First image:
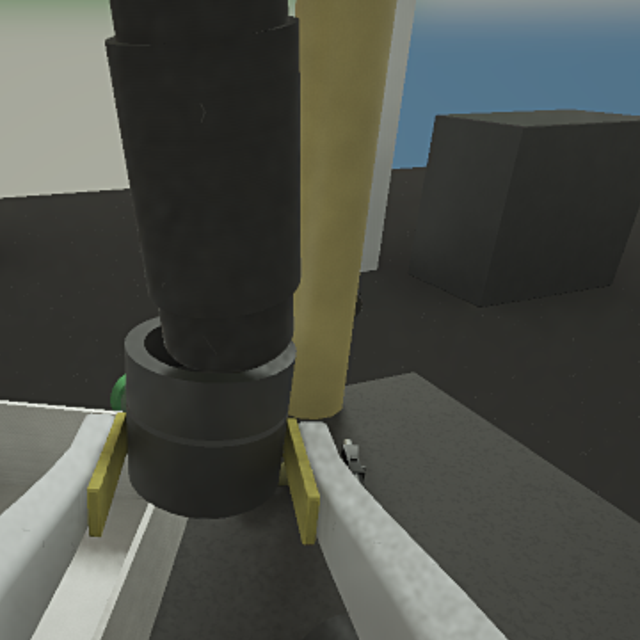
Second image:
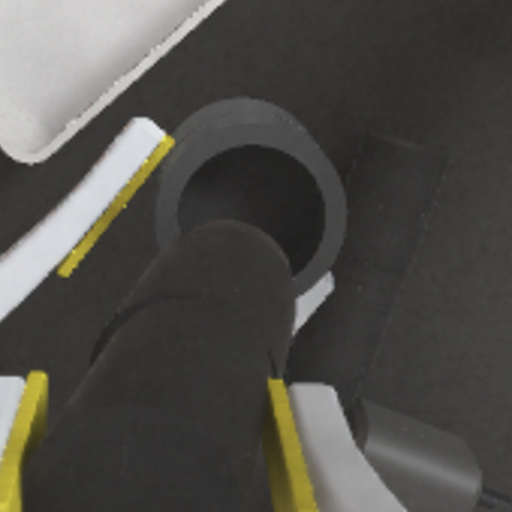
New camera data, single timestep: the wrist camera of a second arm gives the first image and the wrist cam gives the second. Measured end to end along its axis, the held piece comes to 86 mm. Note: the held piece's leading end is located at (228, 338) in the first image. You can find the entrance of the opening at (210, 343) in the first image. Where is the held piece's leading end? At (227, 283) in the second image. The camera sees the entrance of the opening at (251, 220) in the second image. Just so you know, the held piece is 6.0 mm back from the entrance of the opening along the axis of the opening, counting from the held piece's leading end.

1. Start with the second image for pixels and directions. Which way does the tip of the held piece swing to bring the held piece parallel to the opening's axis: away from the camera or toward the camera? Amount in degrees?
3° toward
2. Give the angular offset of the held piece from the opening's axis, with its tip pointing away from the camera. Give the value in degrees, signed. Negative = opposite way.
3
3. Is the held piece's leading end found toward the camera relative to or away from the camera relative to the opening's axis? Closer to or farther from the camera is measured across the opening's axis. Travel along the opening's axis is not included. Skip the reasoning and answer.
away
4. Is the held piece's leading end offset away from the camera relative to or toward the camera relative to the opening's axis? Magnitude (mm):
9.0 mm away
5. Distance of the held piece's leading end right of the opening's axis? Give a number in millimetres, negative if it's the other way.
-6.8
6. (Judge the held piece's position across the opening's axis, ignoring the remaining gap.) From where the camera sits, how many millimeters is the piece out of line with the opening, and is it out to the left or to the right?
6.8 mm, to the left
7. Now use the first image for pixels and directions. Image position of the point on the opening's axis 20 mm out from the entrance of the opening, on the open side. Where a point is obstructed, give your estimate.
(216, 247)
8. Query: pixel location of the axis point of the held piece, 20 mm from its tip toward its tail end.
(219, 235)
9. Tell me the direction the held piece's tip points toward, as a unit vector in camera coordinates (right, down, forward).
[0.09, 0.78, 0.62]
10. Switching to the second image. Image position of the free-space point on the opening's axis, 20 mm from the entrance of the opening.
(259, 249)
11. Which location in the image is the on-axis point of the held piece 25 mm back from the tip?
(207, 328)
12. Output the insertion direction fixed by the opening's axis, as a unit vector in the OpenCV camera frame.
[-0.01, -0.37, 0.93]
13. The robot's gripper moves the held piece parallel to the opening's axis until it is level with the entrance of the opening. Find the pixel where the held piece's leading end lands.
(225, 273)
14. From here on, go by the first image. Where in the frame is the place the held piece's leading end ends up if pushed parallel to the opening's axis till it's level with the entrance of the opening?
(226, 367)
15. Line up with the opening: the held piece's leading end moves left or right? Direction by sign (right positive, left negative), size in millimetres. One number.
-3.5
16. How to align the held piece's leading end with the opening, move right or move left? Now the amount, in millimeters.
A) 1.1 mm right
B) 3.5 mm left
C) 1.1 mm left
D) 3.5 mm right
B
